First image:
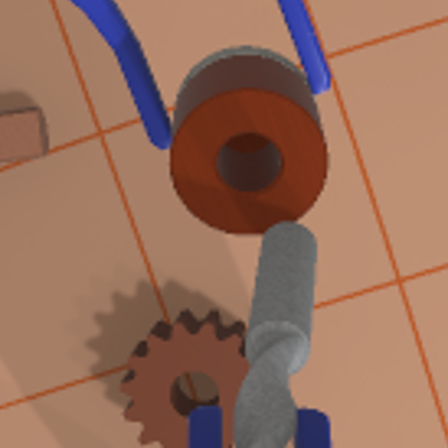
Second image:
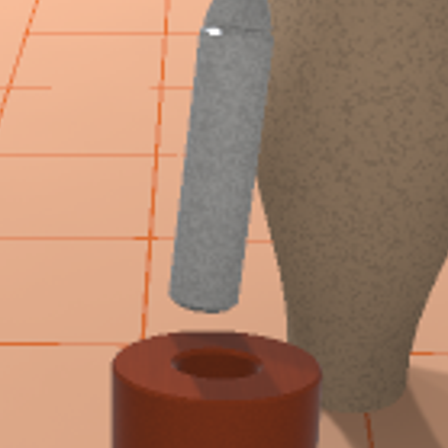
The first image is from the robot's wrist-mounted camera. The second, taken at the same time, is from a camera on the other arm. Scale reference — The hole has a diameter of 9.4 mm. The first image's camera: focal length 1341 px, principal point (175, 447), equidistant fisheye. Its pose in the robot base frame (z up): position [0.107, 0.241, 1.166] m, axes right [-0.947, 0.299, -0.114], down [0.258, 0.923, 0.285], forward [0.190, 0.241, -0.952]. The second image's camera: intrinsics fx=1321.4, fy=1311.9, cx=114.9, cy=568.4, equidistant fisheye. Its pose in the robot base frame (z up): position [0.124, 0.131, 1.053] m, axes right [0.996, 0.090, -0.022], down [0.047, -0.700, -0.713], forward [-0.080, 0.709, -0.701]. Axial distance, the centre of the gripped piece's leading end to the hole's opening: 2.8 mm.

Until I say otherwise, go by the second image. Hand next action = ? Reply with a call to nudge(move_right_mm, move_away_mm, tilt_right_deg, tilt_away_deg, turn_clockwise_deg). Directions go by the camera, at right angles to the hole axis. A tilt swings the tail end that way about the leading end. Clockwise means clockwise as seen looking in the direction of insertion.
nudge(1.9, -13.4, -5, 0, 0)
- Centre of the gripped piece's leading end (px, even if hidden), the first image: (289, 245)
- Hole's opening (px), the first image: (249, 164)
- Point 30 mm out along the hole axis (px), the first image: (253, 241)
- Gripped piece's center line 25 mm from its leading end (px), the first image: (280, 320)
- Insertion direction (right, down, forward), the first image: [0.03, -0.52, 0.85]
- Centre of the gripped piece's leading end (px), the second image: (202, 303)
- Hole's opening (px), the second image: (217, 362)
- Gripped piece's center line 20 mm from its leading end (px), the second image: (223, 143)
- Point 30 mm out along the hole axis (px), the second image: (225, 98)
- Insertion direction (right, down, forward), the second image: [0.00, 0.88, 0.48]
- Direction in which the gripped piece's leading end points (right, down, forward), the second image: [-0.10, 0.86, 0.49]
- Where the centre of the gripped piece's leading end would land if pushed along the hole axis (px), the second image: (201, 325)
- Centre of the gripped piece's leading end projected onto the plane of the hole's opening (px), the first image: (288, 238)

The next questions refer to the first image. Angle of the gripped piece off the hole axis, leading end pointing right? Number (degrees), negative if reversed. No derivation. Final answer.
5
